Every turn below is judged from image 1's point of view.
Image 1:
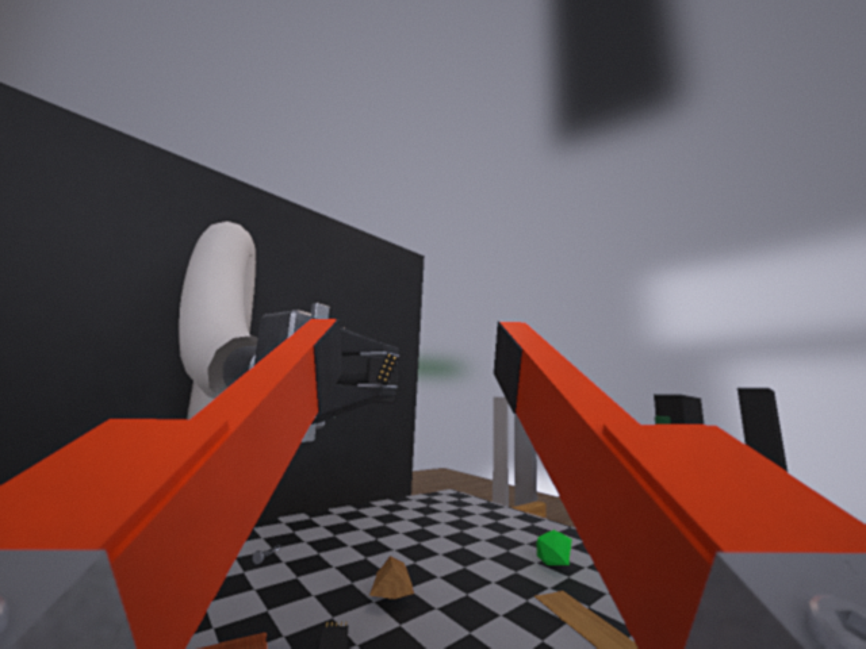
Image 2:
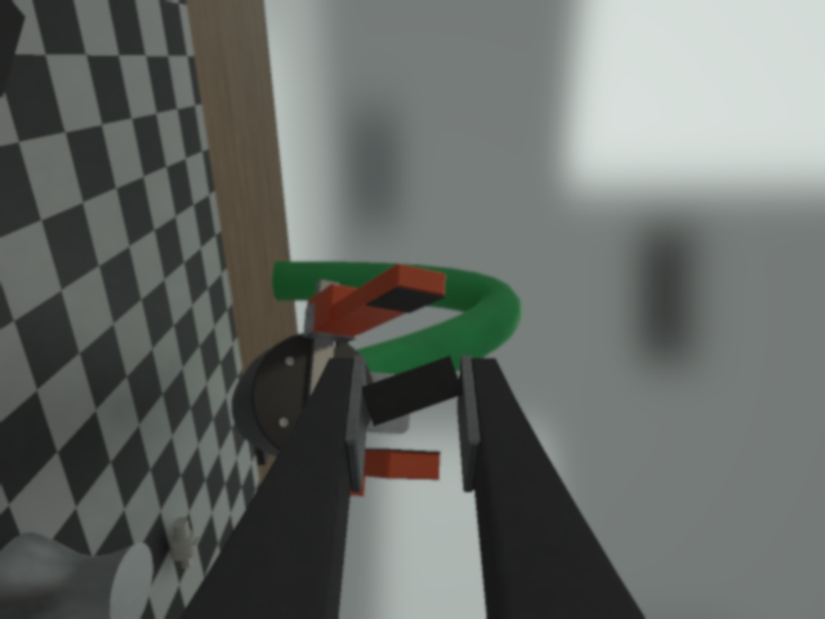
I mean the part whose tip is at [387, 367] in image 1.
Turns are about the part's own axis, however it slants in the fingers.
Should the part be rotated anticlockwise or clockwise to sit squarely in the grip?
anticlockwise
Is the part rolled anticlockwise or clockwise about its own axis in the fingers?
clockwise
